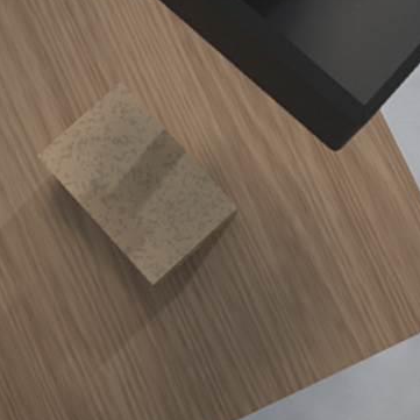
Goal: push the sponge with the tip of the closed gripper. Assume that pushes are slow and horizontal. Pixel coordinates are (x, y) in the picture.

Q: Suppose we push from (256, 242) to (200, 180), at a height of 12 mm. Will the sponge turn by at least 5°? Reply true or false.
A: true
